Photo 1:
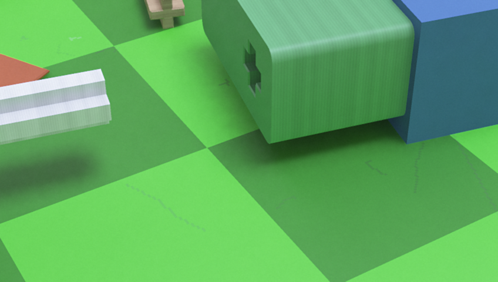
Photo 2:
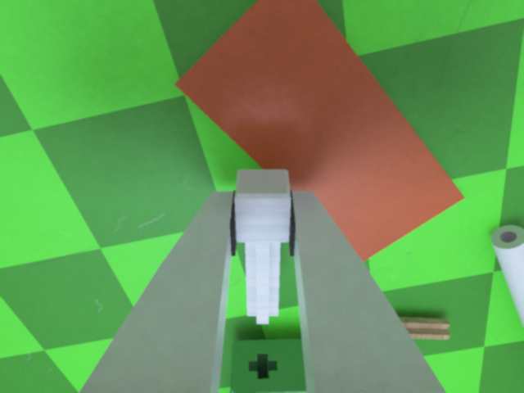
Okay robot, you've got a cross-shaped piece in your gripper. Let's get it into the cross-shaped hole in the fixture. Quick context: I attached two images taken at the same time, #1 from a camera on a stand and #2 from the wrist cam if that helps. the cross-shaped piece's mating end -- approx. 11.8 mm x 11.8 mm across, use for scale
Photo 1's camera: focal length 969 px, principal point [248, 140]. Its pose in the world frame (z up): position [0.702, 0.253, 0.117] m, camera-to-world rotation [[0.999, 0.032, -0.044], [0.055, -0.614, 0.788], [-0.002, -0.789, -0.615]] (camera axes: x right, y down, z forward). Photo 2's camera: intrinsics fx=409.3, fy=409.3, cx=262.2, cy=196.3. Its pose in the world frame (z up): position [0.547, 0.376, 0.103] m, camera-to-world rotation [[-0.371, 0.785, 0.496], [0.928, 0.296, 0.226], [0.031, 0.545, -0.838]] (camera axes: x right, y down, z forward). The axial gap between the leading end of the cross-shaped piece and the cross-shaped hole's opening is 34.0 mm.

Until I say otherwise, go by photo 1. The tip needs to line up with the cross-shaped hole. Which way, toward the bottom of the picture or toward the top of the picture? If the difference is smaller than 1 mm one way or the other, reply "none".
none
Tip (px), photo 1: [105, 96]
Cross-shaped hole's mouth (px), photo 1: [251, 68]
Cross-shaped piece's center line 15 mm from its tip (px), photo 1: [36, 109]
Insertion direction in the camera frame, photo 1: [0.95, -0.20, 0.25]
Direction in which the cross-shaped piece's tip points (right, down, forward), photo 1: [0.95, -0.20, 0.25]
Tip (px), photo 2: [262, 311]
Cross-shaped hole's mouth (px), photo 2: [262, 365]
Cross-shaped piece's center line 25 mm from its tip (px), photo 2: [262, 262]
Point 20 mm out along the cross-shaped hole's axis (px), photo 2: [262, 335]
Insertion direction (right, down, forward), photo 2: [0.00, 0.84, 0.55]
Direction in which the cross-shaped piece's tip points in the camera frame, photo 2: [0.00, 0.84, 0.55]
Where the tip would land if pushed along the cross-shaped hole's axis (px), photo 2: [262, 365]
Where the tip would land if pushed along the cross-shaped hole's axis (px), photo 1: [251, 68]
